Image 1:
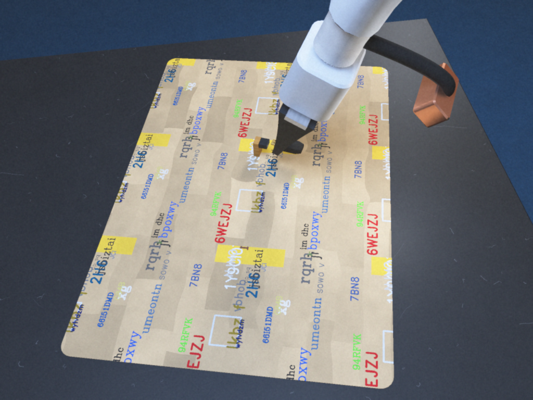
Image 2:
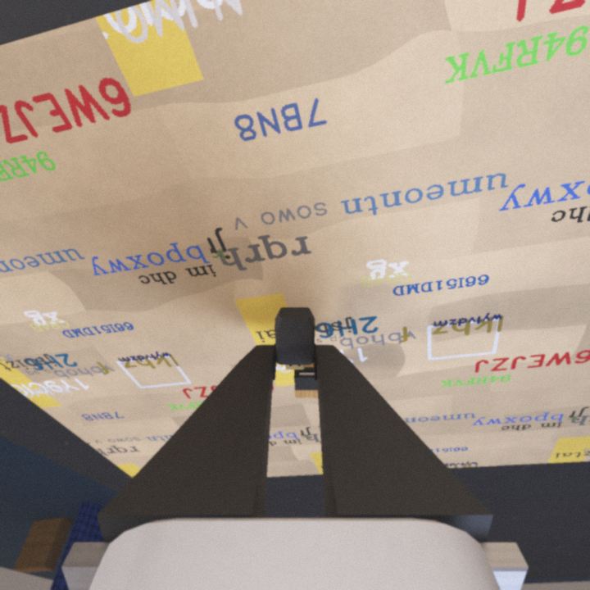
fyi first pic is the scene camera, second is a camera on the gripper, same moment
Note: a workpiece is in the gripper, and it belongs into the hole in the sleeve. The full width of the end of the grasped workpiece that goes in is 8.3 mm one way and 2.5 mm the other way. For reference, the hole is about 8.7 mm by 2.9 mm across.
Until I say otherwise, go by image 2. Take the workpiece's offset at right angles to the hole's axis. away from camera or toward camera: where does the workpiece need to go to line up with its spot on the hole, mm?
toward camera, 1.1 mm
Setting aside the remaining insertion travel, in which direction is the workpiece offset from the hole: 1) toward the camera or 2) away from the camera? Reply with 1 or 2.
2
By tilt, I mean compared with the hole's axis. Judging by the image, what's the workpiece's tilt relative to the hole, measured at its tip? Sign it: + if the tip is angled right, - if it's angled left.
-4°
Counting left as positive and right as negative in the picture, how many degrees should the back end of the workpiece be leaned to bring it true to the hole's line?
4°
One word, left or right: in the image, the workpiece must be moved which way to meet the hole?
right
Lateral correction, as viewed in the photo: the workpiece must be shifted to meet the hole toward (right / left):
Right
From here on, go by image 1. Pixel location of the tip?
(272, 141)
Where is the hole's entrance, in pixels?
(268, 144)
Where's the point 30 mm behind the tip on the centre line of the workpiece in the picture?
(297, 147)
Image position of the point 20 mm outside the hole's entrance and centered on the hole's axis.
(285, 147)
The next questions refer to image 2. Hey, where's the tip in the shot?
(294, 367)
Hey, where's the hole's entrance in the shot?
(307, 372)
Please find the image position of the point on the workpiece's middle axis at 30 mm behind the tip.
(294, 322)
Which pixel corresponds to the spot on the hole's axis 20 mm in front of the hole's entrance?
(304, 344)
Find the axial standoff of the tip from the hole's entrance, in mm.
3.0 mm
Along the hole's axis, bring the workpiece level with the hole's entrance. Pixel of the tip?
(295, 371)
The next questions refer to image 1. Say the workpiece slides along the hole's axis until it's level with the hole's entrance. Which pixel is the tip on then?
(269, 141)
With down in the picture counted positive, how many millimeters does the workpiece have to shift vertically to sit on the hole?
3.3 mm
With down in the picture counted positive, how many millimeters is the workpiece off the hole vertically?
-3.3 mm
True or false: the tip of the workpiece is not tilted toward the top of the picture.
False
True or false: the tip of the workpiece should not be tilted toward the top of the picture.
True
